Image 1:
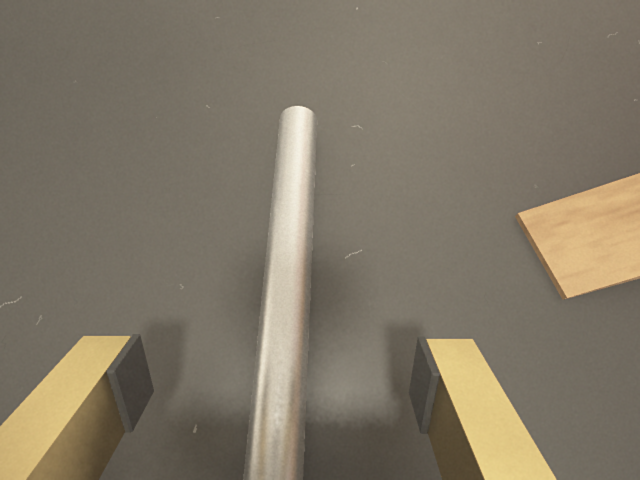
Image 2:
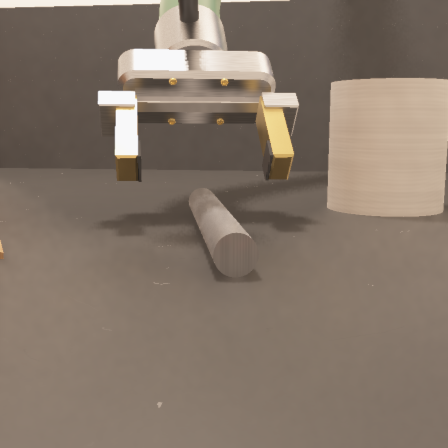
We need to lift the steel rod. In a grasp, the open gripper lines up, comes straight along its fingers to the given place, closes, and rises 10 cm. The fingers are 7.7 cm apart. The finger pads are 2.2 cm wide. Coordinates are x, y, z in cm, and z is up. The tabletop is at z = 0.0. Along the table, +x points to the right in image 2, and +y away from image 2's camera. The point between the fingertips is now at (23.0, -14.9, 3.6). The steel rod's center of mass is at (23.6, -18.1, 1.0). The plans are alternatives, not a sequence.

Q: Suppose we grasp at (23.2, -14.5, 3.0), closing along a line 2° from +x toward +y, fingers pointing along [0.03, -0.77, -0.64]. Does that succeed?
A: No

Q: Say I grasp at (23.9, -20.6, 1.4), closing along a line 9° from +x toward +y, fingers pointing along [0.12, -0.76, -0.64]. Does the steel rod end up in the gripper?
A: Yes.

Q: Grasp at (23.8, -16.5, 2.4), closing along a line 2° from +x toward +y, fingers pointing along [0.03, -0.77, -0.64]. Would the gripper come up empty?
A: Yes

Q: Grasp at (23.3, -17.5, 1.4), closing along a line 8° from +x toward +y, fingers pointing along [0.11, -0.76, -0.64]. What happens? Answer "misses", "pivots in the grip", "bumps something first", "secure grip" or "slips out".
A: secure grip

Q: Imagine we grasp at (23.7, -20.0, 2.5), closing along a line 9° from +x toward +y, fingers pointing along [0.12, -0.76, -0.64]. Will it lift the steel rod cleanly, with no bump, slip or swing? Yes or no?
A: No

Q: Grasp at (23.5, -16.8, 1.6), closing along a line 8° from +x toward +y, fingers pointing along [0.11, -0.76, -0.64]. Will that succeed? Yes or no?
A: Yes
